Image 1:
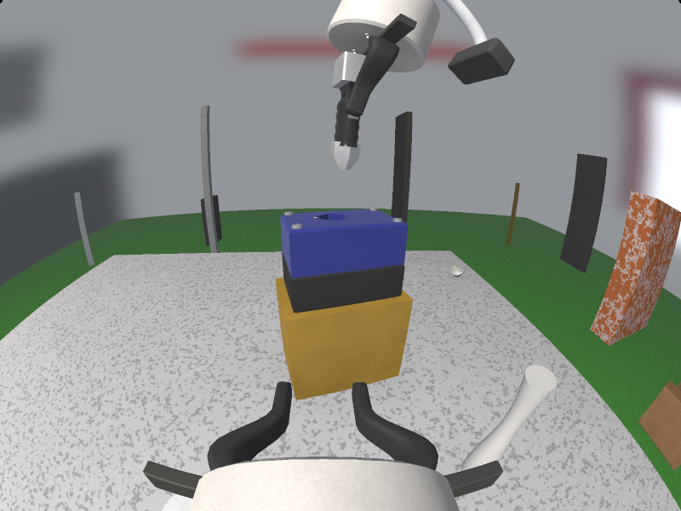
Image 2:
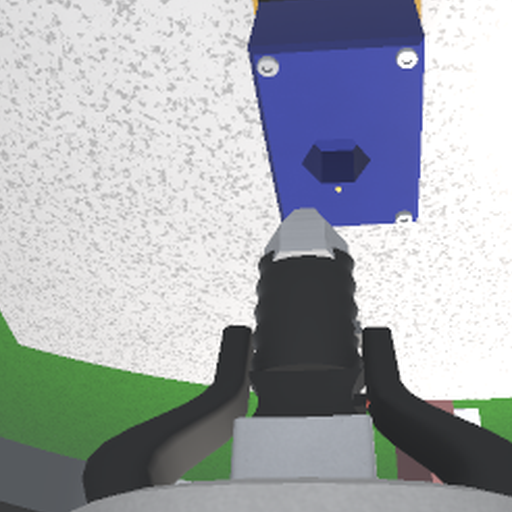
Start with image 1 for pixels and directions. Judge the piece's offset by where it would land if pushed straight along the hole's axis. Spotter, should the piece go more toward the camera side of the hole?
Yes

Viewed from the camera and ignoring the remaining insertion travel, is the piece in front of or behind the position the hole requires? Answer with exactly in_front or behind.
behind

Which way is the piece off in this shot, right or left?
It's off to the right.

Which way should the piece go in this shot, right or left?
It should go left.

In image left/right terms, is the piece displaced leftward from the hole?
No

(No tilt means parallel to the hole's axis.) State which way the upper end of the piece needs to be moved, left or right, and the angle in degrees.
Left, 4 degrees
